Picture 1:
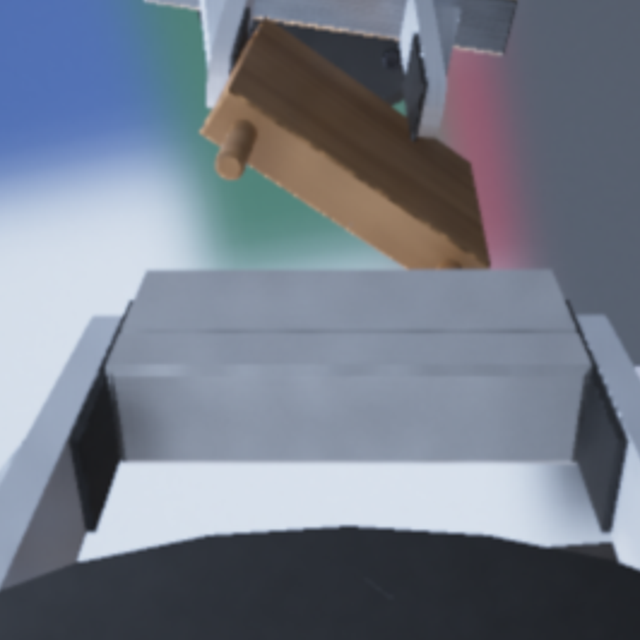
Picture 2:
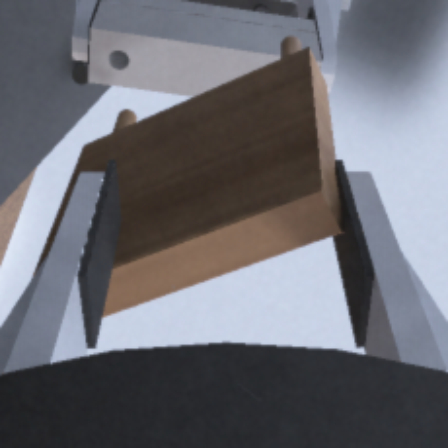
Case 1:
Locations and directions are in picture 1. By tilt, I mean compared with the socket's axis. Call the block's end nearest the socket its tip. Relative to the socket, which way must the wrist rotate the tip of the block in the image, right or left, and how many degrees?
Right, 2 degrees
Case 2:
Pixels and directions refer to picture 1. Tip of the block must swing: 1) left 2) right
2
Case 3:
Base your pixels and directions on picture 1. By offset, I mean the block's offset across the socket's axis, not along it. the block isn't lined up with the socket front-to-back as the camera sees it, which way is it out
forward, toward the camera
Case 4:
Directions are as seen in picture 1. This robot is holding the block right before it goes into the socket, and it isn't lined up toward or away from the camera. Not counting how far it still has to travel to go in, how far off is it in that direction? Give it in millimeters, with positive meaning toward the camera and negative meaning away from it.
+4 mm
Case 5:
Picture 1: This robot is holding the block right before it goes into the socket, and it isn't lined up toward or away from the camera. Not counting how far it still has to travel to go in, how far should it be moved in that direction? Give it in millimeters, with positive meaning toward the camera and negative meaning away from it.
-4 mm
